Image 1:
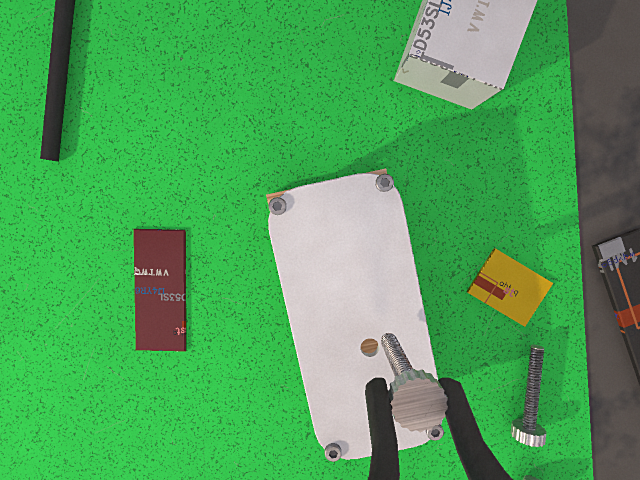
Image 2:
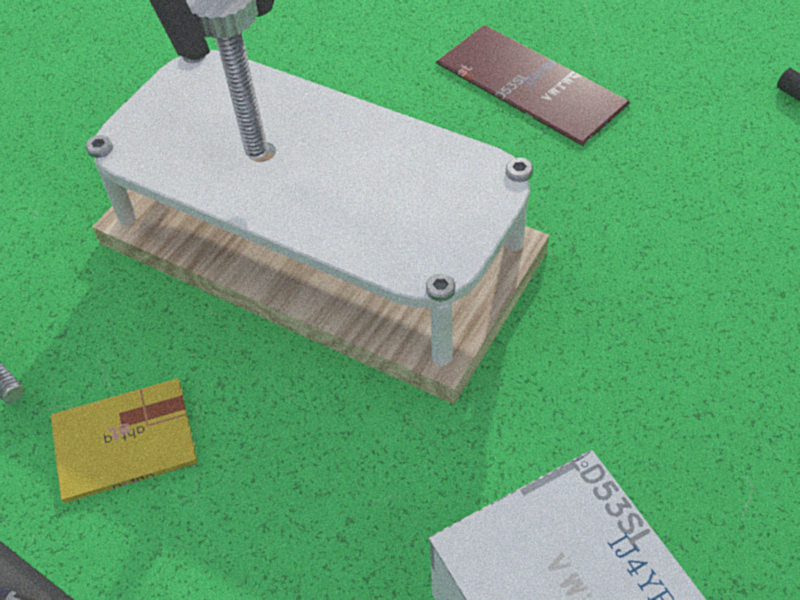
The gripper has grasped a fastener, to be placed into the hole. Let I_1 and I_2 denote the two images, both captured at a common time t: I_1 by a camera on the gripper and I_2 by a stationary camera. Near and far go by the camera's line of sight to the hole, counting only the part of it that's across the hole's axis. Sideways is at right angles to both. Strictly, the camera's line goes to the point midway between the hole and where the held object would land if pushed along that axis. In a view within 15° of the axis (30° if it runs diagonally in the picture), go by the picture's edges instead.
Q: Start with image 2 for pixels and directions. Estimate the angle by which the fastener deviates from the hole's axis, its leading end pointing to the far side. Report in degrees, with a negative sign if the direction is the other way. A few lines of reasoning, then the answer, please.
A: If it were straight, the fastener would be seen about 46° from end-on
It's seen about 48° from end-on
Its tail end leans 48 - 46 = 2° to the far side, so its leading end points to the near side
Answer: -2
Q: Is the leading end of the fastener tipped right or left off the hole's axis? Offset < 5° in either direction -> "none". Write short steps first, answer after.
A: Leading end at [256, 150]
30 mm back along its center line: [232, 49]
If it were straight, that would be at [234, 51]
The difference has a component of 2.4 px left
At about 4.62 px/mm, that's 2.4 / 4.62 = 0.5 mm
Its tail end leans asin(0.5 / 30) = 1° that way, so its leading end points right
Answer: none
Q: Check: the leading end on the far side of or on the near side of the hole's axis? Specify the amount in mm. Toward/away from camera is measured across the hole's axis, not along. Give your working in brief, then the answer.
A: Image 2: leading end at [256, 150], hole at [261, 151]
Image 1: leading end at [388, 340], hole at [369, 347]
Let g be the gap along the axis, d the offset away from image 2's camera, and s the offset to the right in image 2
s ≈ -1.2 mm
In image 2 it looks 0.5 mm out along the axis: 0.72 g + 0.69 d = 0.5
In image 1 it looks 7.3 mm across the axis (right is positive): -0.82 d - 0.58 s = 7.3
Solving: g = 8.4 mm, d = -8.1 mm
Answer: 8.1 mm to the near side
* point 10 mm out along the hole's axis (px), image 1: [373, 357]
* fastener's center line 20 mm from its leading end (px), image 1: [400, 364]
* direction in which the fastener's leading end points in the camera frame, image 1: [0.00, -0.11, 0.99]
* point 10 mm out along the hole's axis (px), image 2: [255, 122]
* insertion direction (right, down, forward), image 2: [0.05, 0.61, 0.79]
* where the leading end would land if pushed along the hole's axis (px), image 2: [262, 175]
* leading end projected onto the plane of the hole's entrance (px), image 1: [384, 332]
